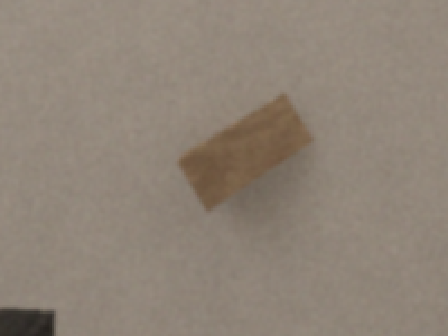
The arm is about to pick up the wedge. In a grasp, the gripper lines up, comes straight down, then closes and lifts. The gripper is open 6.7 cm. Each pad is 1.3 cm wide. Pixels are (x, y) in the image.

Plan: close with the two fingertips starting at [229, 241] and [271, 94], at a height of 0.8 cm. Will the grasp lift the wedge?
No
